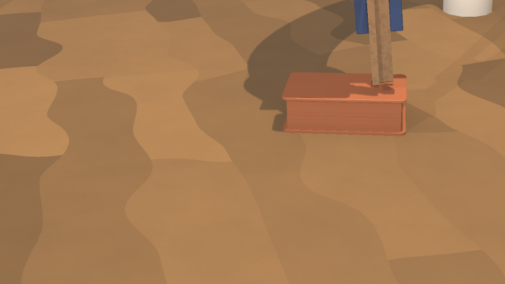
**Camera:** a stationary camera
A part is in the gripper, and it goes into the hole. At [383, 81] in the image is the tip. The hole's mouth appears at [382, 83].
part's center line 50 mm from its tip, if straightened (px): [384, 11]
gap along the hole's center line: 0.79 cm
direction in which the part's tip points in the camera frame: [0.11, 0.91, 0.40]
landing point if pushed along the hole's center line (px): [382, 92]
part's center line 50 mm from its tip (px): [378, 12]

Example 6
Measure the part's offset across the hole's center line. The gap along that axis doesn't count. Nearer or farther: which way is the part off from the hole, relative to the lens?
Nearer

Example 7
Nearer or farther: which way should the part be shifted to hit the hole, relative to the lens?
Farther

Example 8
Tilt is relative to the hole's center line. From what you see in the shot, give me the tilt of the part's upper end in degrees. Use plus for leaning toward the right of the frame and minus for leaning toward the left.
-5°

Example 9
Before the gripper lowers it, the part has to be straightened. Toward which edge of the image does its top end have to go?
Right
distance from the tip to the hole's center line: 1.70 cm
